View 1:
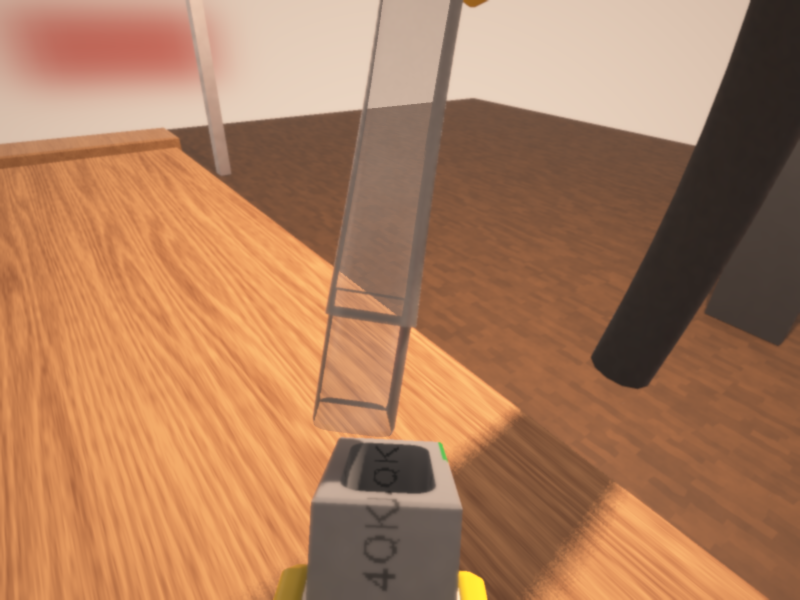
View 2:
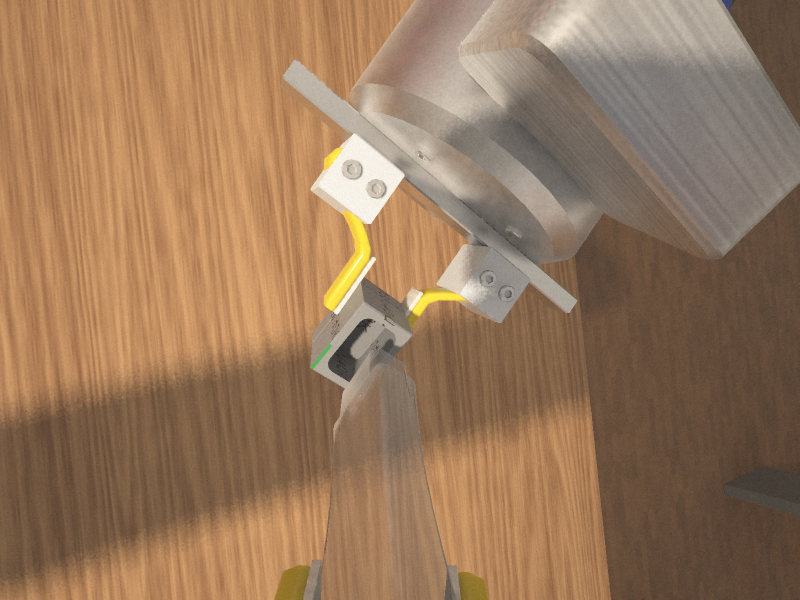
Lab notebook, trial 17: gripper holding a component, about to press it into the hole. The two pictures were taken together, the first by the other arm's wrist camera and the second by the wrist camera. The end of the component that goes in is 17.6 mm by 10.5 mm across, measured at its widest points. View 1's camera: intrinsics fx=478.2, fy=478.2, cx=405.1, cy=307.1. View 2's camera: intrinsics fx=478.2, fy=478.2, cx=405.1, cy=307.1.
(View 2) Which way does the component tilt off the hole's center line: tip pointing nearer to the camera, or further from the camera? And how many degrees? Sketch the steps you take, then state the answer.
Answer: If it were straight, the component would be seen about 31° from end-on
It's seen about 26° from end-on
Its tail end leans 31 - 26 = 5° nearer to the camera, so its tip points further from the camera
Answer: 5° further
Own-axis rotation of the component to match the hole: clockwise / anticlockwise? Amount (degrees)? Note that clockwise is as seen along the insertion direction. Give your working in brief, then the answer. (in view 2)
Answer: Across its tip, its midline runs from [357, 371] to [389, 389]
Matched to the hole, that would run from [358, 369] to [388, 390]
So it's rolled about 5° anticlockwise
Answer: 5° clockwise
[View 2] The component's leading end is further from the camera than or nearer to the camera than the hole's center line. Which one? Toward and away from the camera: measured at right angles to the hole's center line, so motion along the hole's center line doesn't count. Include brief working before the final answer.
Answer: View 2: tip at [373, 380], hole at [361, 352]
View 1: tip at [353, 415], hole at [389, 464]
Let g be the gap along the axis, d the offset away from view 2's camera, and s the offset to the right in view 2
s ≈ 2.0 mm
In view 2 it looks 7.7 mm out along the axis: 0.46 g + 0.89 d - 0.02 s = 7.7
In view 1 it looks 6.3 mm out along the axis: 0.94 g + 0.23 d - 0.23 s = 6.3
Solving: g = 5.8 mm, d = 5.7 mm
Answer: further
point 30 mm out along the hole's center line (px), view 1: [401, 241]
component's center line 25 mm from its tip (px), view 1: [381, 237]
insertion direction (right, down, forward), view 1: [-0.06, 1.00, 0.02]
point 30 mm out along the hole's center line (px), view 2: [370, 417]
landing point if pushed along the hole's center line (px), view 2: [371, 369]
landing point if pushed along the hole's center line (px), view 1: [350, 456]
